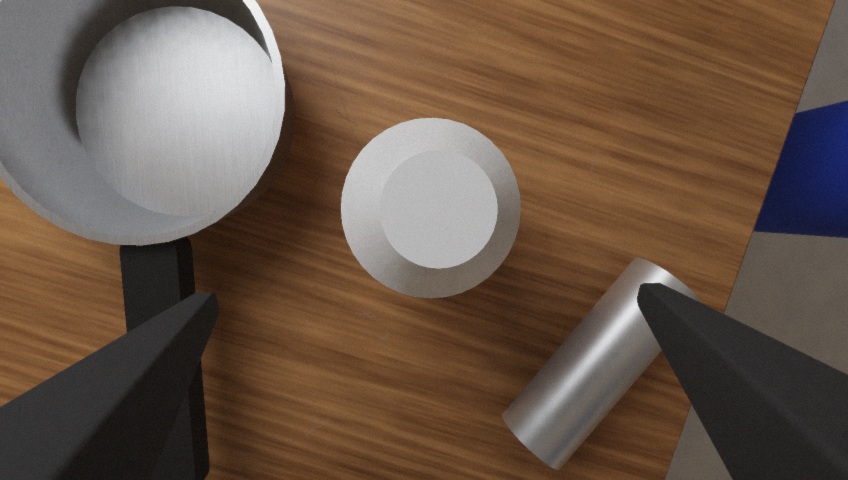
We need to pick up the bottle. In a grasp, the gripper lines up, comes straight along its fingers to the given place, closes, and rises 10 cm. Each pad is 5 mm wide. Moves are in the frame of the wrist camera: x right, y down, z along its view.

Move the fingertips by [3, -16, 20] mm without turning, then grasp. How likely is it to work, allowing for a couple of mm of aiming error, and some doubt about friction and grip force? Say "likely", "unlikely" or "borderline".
likely

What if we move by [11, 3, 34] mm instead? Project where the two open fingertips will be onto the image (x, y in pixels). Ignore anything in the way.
[305, 296] and [624, 289]

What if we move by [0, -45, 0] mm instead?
[217, 98] and [638, 94]

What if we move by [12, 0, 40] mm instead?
[314, 284] and [621, 278]

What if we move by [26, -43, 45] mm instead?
[359, 146] and [657, 142]
